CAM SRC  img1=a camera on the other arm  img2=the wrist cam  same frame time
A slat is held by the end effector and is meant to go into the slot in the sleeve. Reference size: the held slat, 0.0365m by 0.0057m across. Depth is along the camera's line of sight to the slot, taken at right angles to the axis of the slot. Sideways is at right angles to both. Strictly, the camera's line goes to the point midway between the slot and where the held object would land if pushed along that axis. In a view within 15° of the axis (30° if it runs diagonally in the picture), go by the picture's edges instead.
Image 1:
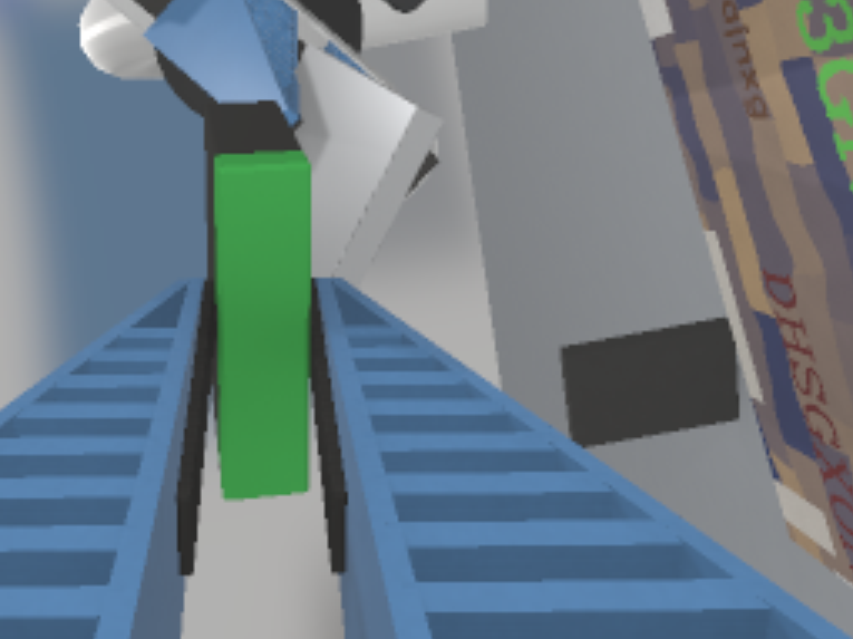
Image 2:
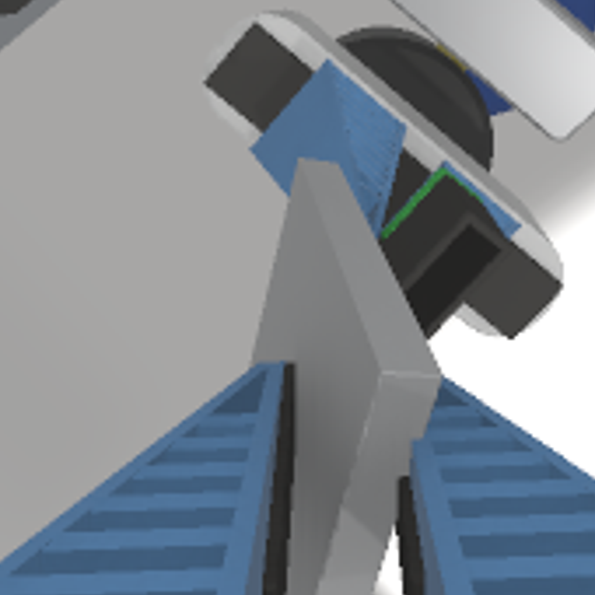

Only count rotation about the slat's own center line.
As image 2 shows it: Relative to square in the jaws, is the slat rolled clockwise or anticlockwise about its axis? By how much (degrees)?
Clockwise, 15°
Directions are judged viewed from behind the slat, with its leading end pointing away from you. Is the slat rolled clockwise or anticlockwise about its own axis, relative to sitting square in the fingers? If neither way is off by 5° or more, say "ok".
Clockwise
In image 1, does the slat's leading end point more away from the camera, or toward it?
Toward
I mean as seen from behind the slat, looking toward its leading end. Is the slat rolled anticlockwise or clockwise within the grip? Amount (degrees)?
Clockwise, 15°
